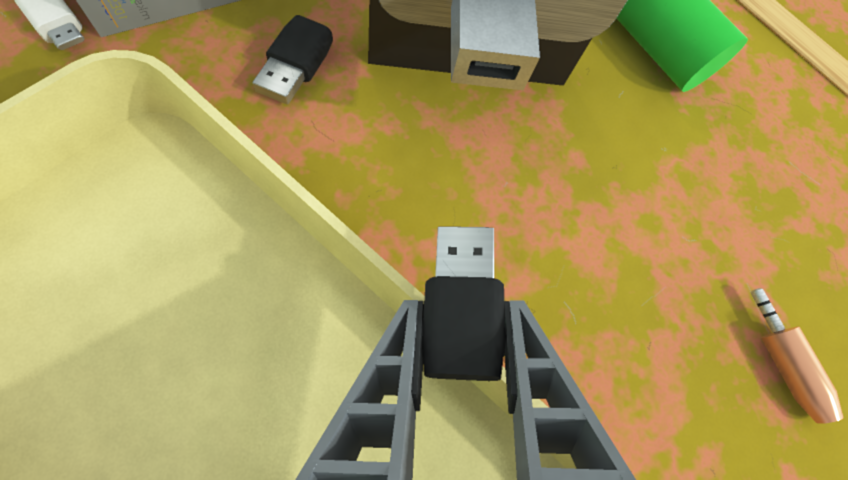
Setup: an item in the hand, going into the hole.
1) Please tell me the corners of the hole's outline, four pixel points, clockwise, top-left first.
(470, 60), (521, 66), (515, 80), (466, 74)

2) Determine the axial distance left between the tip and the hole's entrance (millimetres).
43

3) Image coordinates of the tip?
(465, 230)

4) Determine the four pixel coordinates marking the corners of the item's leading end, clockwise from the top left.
(437, 225), (494, 226), (492, 235), (438, 234)

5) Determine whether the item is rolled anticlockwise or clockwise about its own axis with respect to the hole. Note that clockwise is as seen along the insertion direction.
Anticlockwise

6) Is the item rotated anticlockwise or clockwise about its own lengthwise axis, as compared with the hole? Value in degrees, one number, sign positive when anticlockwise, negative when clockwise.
12

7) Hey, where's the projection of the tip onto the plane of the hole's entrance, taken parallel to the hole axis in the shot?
(464, 74)

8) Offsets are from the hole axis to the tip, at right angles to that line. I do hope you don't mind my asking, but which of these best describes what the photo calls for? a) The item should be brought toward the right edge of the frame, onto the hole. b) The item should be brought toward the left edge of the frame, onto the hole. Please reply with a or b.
a

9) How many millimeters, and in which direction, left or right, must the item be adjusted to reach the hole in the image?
7 mm, right

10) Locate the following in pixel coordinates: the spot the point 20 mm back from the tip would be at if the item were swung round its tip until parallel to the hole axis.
(466, 322)

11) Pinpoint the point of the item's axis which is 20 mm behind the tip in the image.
(463, 321)

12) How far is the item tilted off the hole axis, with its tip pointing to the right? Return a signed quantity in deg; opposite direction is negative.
2

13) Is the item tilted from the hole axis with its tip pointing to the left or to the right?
Right

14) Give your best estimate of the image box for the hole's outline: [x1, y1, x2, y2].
[466, 60, 521, 80]

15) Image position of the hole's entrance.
(493, 70)

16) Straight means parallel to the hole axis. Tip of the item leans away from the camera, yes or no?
Yes

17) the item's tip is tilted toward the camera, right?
no

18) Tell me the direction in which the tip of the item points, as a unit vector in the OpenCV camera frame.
[0.06, -0.92, 0.40]
